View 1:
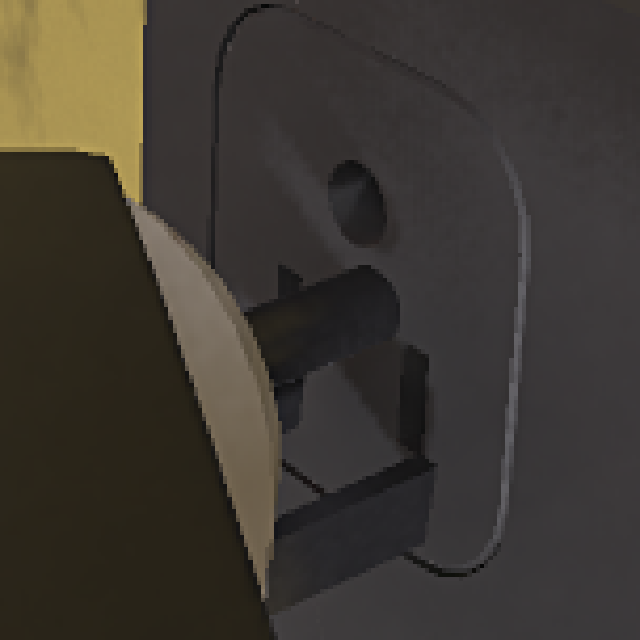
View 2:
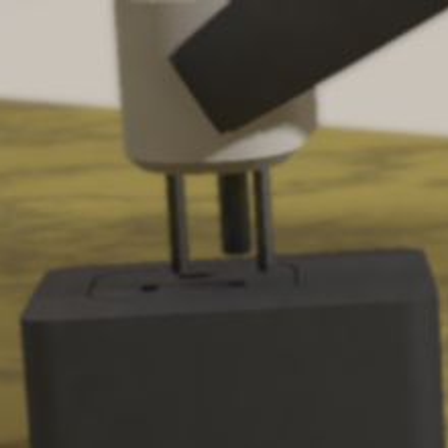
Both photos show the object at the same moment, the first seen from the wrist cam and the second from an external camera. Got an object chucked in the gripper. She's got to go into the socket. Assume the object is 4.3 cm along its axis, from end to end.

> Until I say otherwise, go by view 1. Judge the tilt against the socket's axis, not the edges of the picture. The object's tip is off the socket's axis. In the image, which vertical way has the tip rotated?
Up
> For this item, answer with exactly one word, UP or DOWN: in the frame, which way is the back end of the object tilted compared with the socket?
DOWN
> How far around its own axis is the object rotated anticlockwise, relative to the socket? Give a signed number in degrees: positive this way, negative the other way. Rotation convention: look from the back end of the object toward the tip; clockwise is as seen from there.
-10
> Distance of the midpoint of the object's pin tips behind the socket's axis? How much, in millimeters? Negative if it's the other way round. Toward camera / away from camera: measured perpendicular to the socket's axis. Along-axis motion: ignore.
-3
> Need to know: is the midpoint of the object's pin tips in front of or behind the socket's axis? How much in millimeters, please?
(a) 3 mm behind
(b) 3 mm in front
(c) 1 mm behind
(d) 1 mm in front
b
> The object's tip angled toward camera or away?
toward
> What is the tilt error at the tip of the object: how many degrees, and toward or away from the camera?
2° toward the camera
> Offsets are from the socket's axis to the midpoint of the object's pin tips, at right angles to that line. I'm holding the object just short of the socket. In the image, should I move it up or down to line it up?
up
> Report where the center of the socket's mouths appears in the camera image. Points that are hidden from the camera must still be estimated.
[352, 287]
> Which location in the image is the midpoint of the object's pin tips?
[370, 374]
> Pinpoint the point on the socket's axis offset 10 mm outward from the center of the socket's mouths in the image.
[226, 327]
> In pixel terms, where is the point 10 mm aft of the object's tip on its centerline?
[241, 429]
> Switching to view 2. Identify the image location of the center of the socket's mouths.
[193, 281]
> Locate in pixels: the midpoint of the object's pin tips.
[229, 261]
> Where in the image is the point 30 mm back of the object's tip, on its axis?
[217, 56]
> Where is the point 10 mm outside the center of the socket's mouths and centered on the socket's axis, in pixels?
[189, 213]
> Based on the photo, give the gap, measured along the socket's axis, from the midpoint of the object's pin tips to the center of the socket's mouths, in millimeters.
3 mm
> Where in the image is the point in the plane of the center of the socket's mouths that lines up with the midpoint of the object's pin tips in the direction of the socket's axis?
[231, 281]
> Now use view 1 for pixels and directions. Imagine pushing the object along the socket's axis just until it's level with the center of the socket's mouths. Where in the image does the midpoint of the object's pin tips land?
[407, 362]
